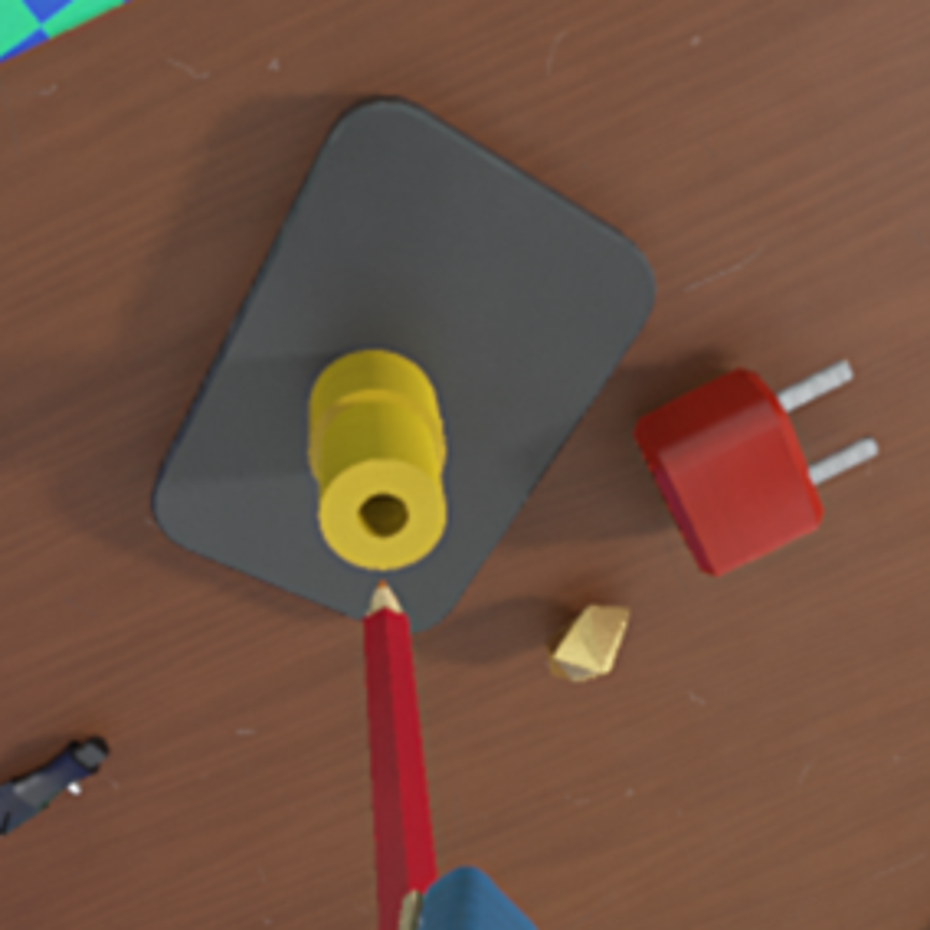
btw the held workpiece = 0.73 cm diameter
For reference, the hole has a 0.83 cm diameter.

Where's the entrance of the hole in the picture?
(383, 515)
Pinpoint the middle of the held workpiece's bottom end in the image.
(381, 582)
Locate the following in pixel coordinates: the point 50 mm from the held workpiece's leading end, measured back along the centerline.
(401, 817)
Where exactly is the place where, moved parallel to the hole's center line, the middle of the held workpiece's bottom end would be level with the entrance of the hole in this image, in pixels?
(377, 534)
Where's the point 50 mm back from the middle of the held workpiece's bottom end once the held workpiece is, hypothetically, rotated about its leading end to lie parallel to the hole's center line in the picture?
(401, 817)
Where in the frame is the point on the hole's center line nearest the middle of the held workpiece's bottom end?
(387, 562)
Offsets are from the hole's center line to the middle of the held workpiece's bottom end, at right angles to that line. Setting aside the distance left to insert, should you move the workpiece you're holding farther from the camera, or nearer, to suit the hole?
Nearer
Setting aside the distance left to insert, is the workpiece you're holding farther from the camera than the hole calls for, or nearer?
Farther
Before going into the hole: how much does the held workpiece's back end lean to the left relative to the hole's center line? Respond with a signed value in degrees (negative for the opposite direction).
0
